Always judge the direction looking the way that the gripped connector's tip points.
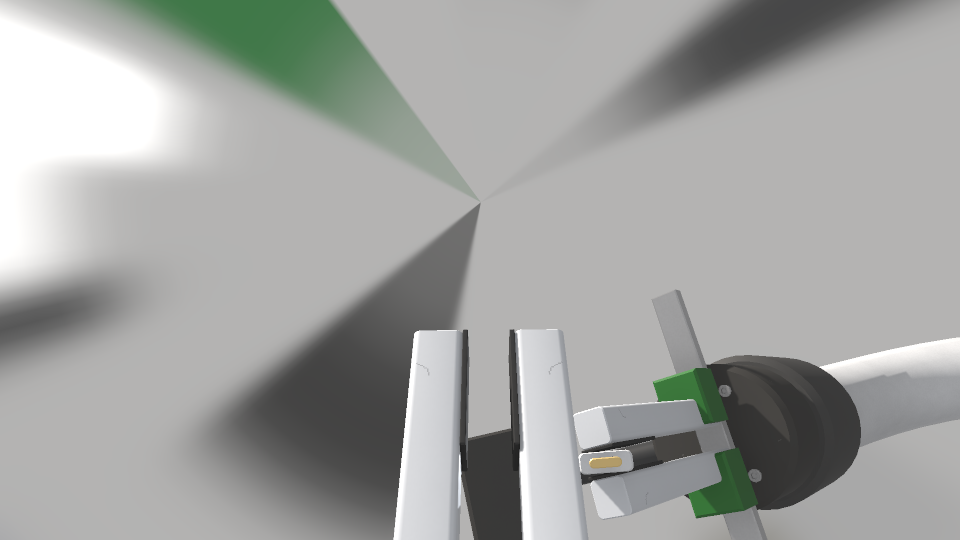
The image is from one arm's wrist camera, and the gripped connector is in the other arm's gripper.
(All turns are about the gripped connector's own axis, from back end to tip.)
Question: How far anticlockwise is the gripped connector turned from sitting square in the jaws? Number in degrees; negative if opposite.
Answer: 8
